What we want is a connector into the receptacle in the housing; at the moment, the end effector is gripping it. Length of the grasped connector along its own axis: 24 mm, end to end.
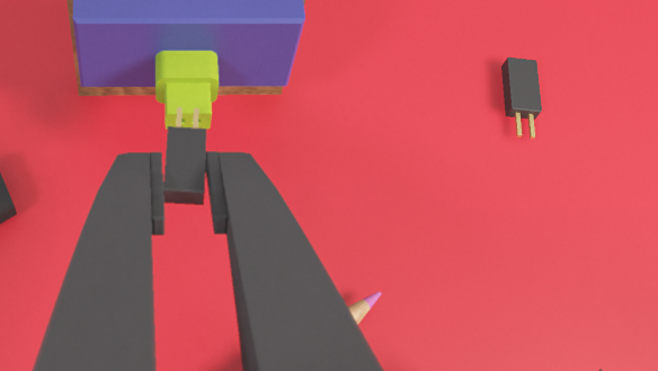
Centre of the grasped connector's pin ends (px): (187, 109)
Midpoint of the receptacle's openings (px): (188, 121)
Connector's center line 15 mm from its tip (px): (185, 162)
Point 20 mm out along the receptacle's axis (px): (191, 202)
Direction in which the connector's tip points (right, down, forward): [0.04, -0.76, 0.65]
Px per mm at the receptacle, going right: 4.5
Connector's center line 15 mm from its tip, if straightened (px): (190, 172)
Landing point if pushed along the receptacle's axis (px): (187, 98)
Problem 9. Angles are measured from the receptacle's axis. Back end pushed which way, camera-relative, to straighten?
Away from the camera.
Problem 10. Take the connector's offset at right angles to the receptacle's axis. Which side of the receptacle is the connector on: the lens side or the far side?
the lens side
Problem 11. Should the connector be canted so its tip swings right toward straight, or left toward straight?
Left
